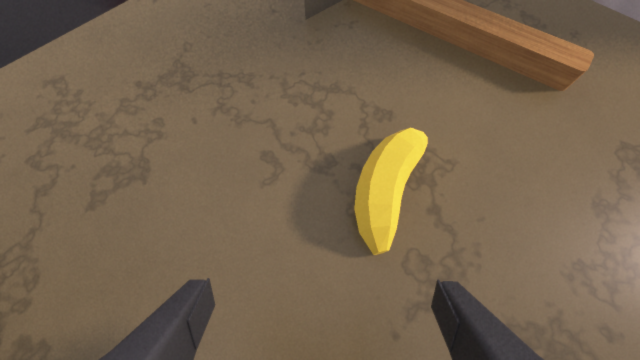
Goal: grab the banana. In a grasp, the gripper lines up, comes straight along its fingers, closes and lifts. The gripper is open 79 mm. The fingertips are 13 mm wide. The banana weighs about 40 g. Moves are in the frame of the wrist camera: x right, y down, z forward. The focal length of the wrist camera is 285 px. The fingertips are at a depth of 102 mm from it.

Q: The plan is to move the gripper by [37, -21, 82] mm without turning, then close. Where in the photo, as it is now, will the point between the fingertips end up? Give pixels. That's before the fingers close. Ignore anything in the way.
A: [378, 209]

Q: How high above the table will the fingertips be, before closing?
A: 10 mm

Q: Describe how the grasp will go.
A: It's held firmly, and lifts cleanly.
